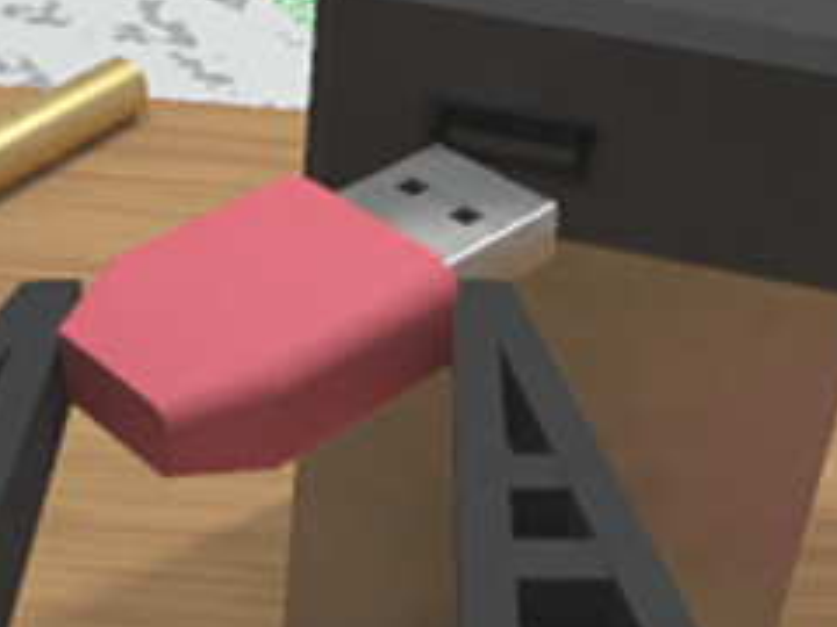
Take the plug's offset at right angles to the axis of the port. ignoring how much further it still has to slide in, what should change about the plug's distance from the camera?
make it closer

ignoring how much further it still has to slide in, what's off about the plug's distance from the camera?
it's too far

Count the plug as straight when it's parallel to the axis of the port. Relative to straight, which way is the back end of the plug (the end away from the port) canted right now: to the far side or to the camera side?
Far side

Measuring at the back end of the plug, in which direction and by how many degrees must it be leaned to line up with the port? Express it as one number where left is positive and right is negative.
-33°

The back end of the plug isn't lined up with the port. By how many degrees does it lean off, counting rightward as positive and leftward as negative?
-33°

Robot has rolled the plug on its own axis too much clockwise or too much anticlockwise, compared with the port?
anticlockwise
